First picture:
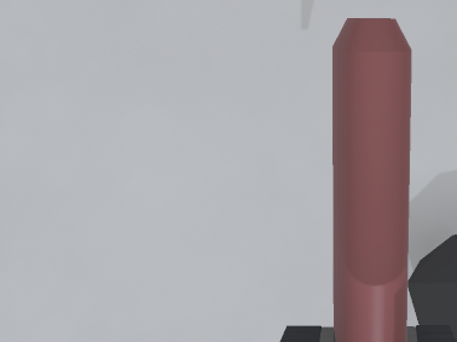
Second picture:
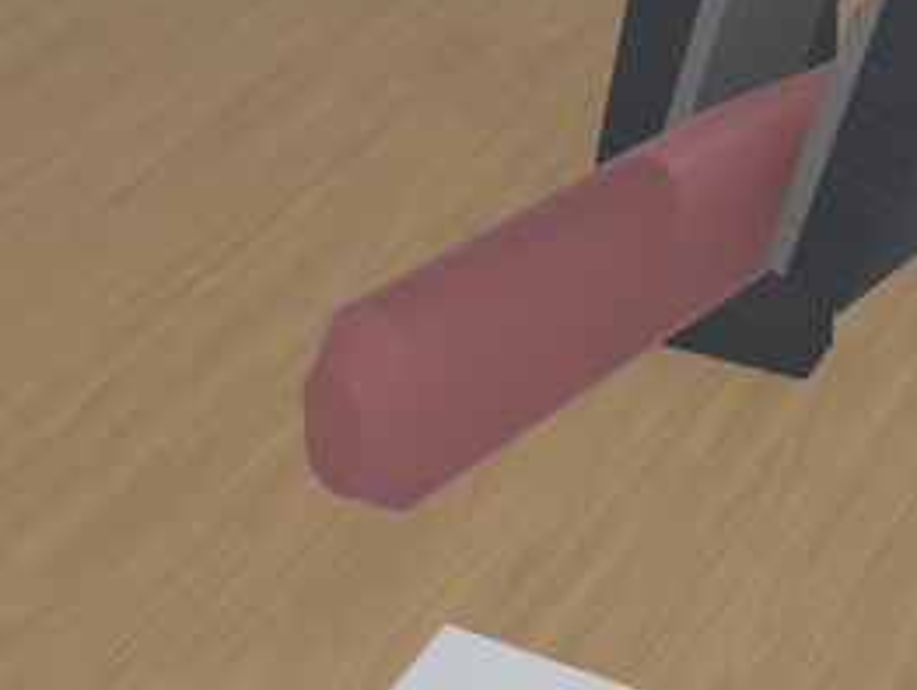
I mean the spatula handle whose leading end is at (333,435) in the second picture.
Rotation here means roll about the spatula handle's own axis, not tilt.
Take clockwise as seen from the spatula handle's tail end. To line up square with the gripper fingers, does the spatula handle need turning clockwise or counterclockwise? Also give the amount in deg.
15 deg counterclockwise
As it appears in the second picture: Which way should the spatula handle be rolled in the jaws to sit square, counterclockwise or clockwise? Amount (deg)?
15 deg clockwise
